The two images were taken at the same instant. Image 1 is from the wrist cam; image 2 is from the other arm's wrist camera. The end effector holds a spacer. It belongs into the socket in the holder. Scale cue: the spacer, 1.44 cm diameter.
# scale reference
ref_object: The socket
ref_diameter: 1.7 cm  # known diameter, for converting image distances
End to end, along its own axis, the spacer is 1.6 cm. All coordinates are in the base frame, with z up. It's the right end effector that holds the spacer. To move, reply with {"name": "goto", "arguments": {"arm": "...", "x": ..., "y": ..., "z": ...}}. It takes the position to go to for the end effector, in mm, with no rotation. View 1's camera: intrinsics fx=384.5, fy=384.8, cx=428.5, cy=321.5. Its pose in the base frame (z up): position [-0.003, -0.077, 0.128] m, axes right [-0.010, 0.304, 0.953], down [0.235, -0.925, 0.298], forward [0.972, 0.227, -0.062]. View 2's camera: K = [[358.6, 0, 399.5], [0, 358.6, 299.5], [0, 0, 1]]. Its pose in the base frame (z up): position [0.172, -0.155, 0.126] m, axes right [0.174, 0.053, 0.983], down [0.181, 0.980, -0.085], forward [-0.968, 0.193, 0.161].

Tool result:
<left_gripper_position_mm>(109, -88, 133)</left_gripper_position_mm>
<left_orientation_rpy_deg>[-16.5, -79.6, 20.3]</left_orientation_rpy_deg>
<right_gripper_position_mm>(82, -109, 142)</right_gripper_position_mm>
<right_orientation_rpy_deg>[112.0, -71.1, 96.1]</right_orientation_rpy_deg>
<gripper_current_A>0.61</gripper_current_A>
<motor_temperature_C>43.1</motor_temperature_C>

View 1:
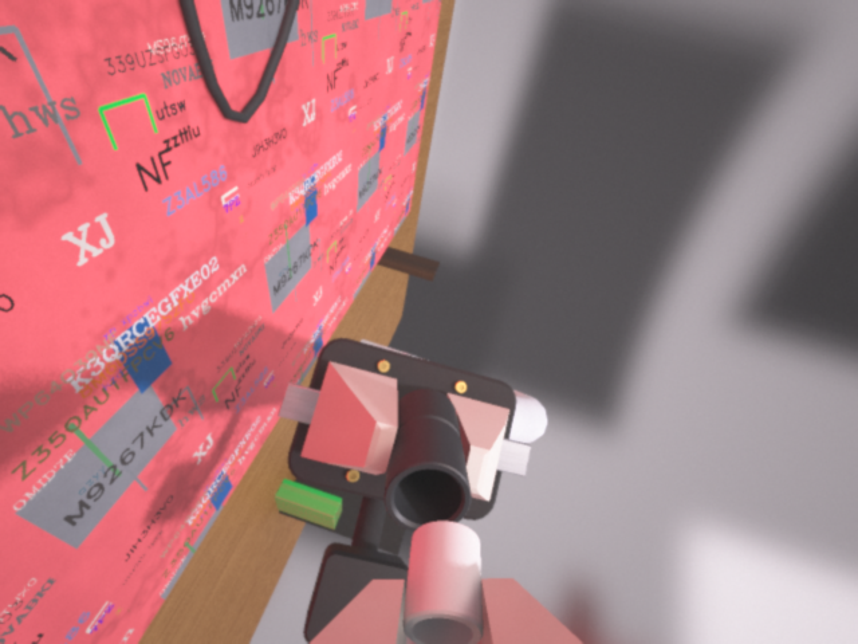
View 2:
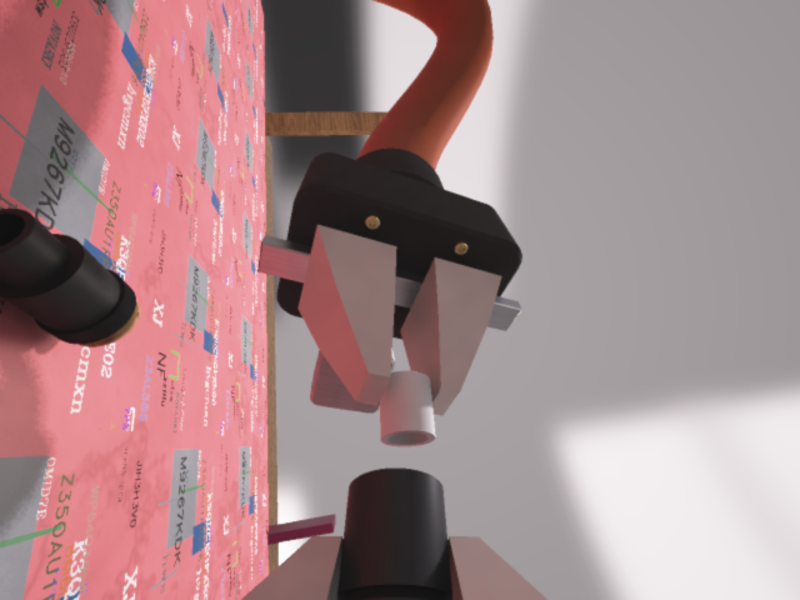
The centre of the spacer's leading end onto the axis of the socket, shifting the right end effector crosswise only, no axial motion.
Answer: {"name": "goto", "arguments": {"arm": "right", "x": 82, "y": -111, "z": 139}}
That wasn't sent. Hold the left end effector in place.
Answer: {"name": "goto", "arguments": {"arm": "left", "x": 109, "y": -88, "z": 133}}
